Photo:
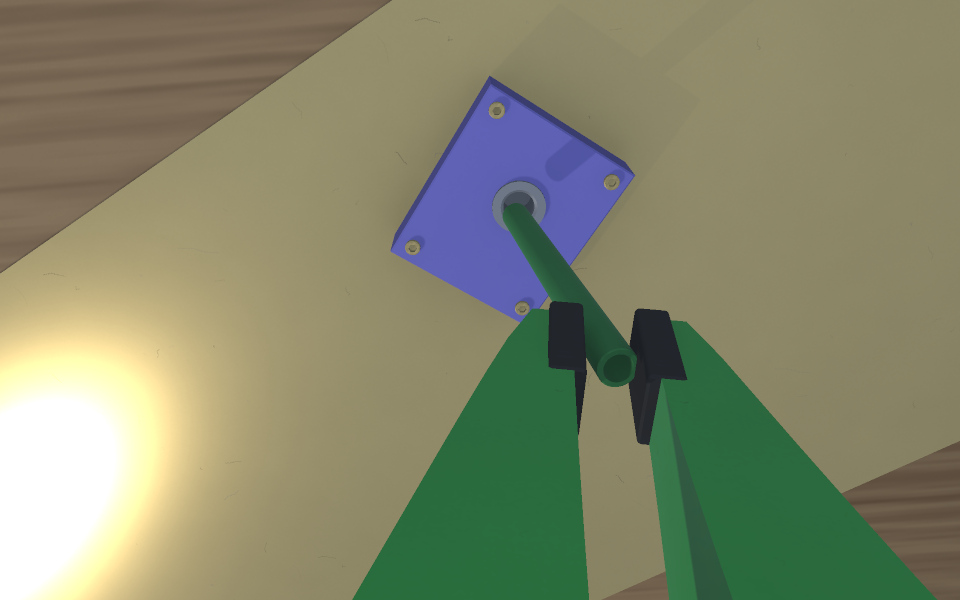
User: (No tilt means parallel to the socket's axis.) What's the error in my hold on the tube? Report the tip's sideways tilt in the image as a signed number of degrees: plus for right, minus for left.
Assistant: -8°
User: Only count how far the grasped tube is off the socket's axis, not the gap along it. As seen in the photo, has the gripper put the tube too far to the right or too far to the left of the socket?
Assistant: It has put it too far to the left.
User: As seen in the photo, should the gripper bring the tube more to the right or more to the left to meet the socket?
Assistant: It should bring it more to the right.
